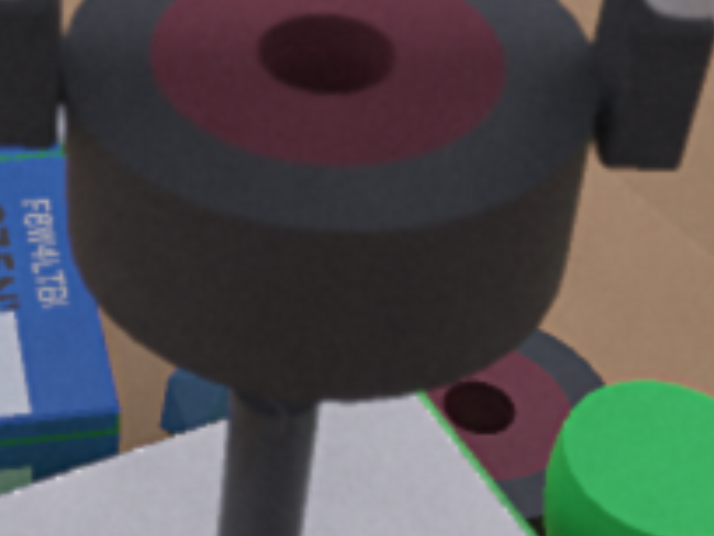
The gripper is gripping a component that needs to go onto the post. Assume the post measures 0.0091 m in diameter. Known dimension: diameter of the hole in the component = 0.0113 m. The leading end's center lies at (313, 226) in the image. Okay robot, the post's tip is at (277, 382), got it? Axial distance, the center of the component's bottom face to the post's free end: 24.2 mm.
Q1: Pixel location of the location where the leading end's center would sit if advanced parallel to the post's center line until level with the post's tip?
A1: (289, 412)
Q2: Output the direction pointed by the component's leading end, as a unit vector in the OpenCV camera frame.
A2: [0.02, 0.79, 0.61]
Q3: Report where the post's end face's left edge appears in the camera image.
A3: (230, 376)
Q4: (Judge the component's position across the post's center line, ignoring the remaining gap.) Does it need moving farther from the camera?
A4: Yes.
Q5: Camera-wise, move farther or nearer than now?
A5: Farther
